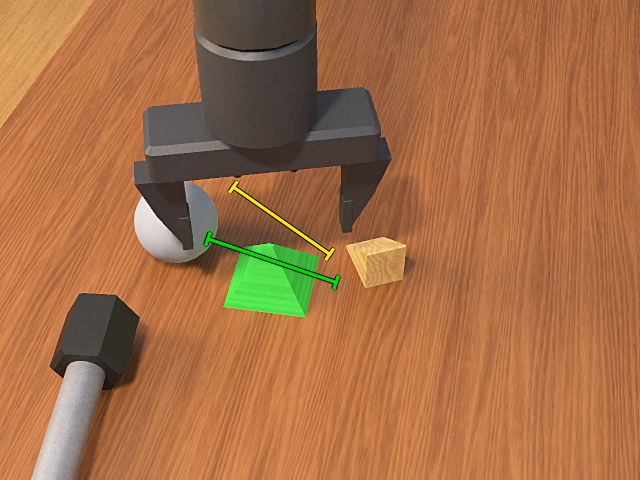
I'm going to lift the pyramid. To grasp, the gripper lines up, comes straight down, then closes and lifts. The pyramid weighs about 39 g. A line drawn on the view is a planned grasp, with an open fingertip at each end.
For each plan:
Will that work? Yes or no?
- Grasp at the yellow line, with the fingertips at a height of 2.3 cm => No
